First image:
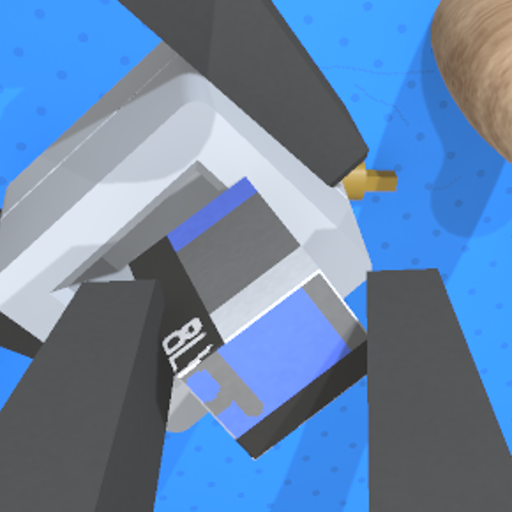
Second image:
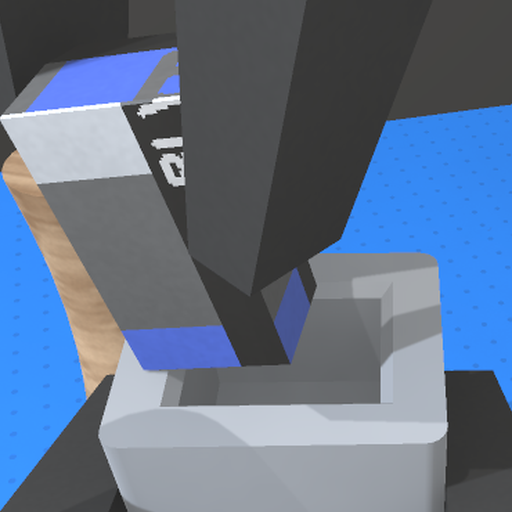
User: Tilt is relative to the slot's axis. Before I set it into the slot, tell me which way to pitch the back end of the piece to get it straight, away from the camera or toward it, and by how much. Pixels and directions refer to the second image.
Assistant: Toward the camera by 3°
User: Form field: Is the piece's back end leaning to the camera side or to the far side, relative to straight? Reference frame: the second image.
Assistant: The back end leans 3° to the far side.
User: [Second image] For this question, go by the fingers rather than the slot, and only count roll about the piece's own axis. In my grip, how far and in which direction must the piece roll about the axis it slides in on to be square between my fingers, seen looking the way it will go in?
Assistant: 30° clockwise
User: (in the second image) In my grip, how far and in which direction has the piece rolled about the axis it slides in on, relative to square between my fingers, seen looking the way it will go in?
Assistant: 30° counterclockwise
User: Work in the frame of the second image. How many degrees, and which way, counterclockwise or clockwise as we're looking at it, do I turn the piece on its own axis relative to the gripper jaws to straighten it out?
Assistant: 30 degrees clockwise
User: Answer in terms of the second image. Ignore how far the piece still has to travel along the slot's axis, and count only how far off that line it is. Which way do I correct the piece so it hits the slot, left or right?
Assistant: right
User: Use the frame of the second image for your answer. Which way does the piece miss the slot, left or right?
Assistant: left
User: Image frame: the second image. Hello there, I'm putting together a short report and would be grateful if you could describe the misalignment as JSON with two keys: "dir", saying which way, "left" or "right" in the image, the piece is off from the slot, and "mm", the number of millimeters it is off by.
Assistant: {"dir": "left", "mm": 4.6}
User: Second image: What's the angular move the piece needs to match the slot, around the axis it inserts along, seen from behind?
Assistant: 9 degrees counterclockwise
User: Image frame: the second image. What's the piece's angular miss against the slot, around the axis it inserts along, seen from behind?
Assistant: 9 degrees clockwise
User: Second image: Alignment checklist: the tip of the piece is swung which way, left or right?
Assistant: right
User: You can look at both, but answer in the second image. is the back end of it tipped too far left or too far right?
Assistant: left
